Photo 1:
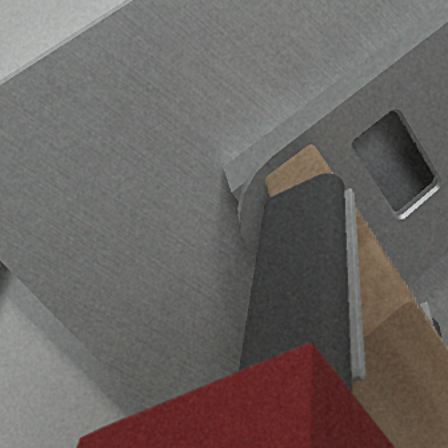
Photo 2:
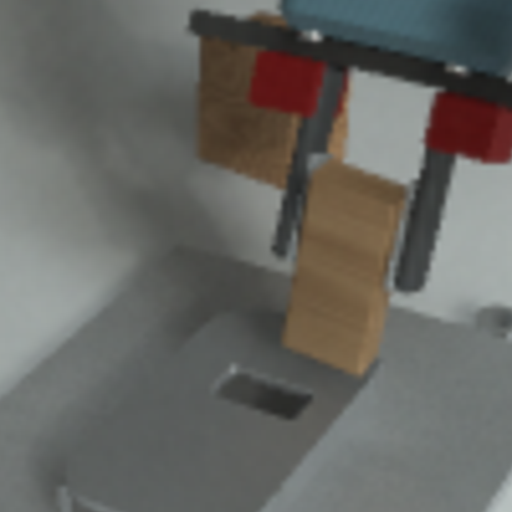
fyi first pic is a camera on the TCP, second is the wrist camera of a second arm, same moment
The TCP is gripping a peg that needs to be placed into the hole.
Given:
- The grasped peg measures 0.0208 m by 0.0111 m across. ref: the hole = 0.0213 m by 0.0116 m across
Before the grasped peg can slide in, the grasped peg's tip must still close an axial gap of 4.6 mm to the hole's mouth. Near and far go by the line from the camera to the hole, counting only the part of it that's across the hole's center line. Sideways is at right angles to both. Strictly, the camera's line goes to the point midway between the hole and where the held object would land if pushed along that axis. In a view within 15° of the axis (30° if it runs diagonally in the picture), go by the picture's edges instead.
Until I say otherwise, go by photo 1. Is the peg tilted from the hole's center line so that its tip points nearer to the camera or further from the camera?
Further

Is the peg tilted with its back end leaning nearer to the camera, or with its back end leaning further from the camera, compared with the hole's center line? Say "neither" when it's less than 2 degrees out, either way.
Nearer

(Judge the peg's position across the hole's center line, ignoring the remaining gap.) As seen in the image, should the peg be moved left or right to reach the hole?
Right

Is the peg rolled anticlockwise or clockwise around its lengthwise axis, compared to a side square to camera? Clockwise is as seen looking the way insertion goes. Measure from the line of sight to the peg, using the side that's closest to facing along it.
Anticlockwise

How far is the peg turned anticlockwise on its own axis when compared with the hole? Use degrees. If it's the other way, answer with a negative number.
0

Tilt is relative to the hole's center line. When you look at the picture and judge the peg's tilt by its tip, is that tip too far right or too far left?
The tip is too far right.

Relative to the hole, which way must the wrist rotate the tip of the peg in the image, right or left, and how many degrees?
Left, 2 degrees
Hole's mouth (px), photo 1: [398, 165]
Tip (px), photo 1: [317, 203]
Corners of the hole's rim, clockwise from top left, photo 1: [351, 145], [396, 109], [441, 183], [399, 219]
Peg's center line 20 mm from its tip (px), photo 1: [348, 265]
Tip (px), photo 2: [329, 349]
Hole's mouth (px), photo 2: [262, 392]
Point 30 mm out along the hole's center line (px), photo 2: [265, 280]
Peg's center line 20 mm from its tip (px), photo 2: [343, 277]
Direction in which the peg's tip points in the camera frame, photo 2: [-0.15, 0.73, 0.67]
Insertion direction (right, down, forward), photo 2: [-0.04, 0.74, 0.67]
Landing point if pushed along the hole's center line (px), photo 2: [328, 365]
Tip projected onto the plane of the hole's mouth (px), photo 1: [309, 191]
